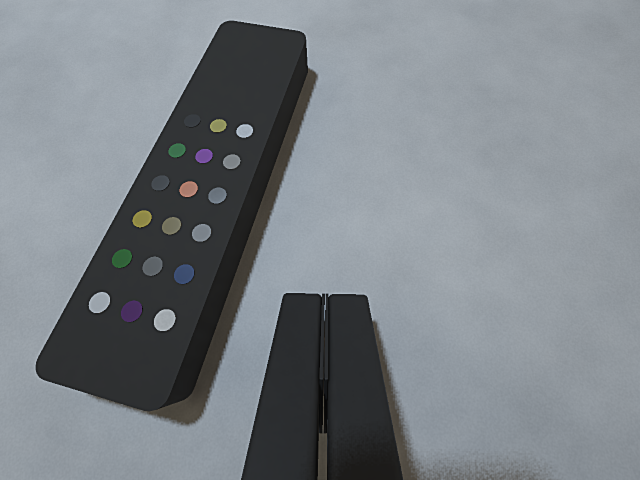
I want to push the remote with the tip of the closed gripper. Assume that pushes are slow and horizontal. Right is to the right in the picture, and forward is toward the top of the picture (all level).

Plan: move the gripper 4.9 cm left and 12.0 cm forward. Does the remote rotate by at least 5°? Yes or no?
Yes

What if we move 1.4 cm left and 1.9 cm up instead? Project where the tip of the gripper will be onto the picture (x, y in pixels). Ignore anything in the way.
(277, 311)

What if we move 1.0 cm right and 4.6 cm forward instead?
(347, 202)
